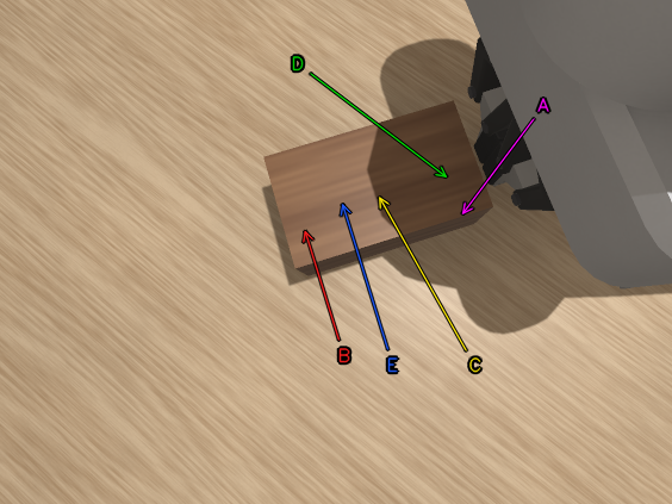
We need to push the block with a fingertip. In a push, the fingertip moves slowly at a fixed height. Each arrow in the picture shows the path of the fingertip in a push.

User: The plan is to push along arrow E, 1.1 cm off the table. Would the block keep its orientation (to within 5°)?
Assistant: No.
